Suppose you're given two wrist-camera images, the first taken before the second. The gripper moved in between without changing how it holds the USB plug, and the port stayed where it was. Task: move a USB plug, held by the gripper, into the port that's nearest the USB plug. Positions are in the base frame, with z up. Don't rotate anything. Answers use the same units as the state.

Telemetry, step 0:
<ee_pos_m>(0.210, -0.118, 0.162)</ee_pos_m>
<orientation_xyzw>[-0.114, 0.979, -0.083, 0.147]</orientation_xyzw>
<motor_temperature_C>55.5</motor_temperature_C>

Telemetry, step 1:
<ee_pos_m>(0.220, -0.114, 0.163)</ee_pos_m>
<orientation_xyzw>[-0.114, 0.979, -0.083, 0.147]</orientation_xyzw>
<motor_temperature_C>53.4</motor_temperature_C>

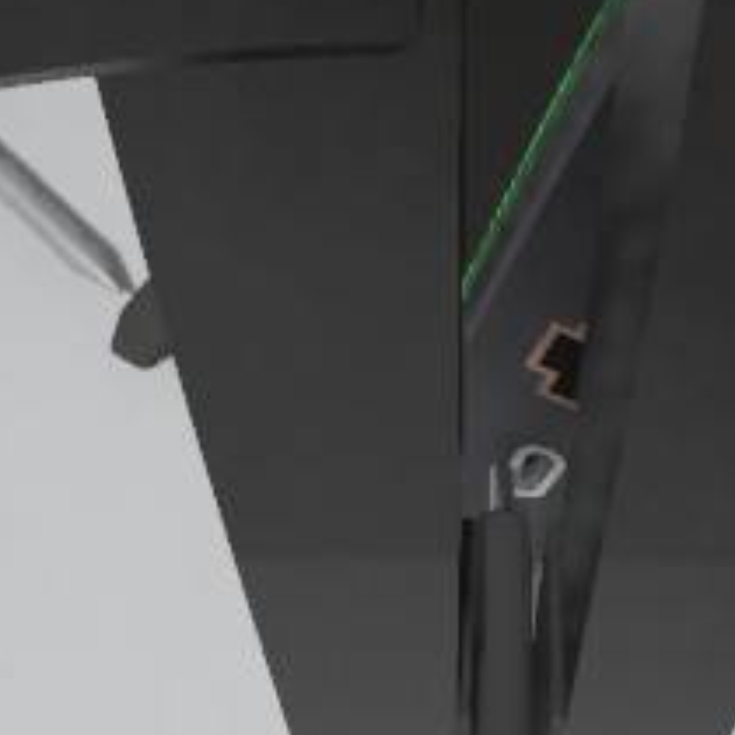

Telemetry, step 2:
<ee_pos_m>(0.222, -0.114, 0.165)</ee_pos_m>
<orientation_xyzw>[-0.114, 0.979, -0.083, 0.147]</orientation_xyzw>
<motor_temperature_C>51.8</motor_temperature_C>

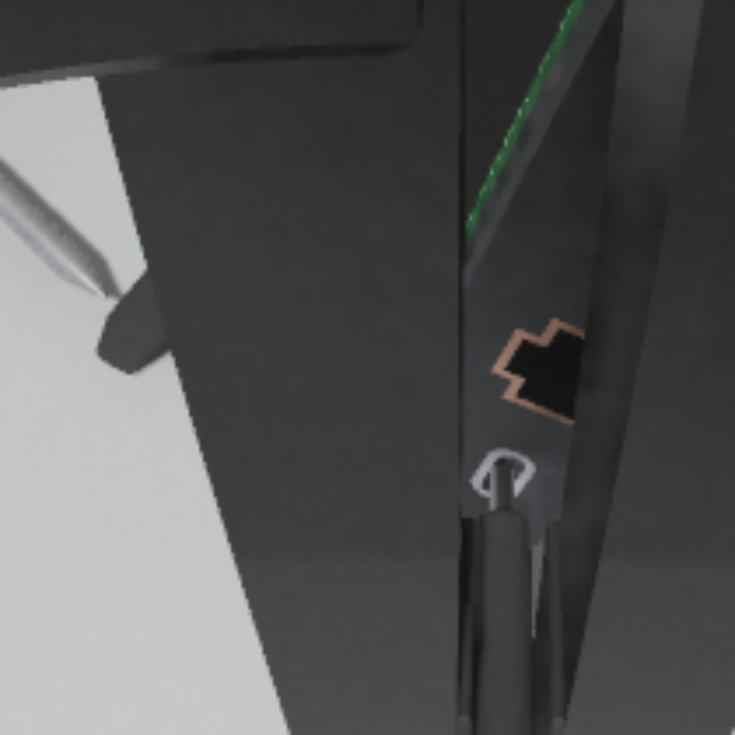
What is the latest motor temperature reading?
51.8 C
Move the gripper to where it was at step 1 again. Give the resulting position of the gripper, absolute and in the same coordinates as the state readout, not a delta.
(0.220, -0.114, 0.163)
